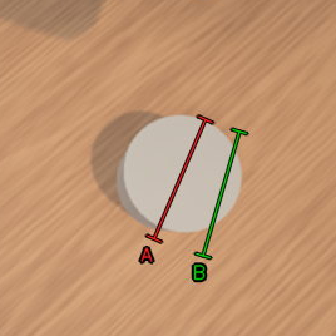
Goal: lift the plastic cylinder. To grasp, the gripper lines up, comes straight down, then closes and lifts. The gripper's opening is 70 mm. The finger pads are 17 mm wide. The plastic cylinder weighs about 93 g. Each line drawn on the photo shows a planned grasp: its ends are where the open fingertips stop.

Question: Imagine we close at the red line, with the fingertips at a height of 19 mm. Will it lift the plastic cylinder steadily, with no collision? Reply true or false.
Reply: true
